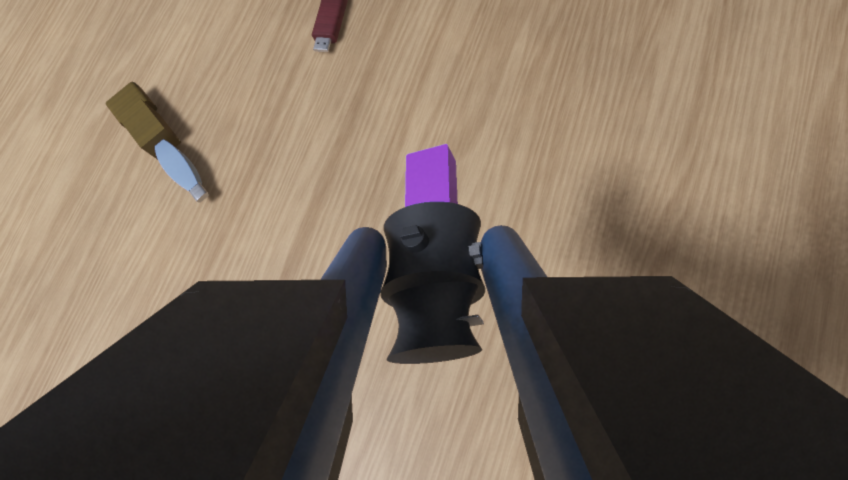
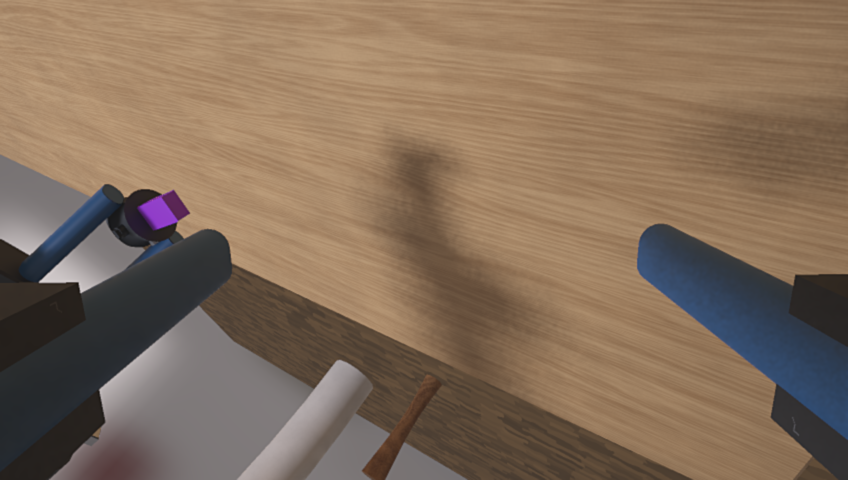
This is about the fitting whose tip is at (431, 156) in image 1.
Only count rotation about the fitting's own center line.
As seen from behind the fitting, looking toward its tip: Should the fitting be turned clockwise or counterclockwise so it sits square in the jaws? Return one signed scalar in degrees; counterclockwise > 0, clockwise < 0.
-20.4
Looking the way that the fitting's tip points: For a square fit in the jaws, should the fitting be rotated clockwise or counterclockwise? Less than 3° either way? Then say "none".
Clockwise
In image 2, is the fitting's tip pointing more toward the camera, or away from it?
Toward
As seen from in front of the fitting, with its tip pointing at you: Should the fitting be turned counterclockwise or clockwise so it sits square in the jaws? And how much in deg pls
Counterclockwise, 20.4°
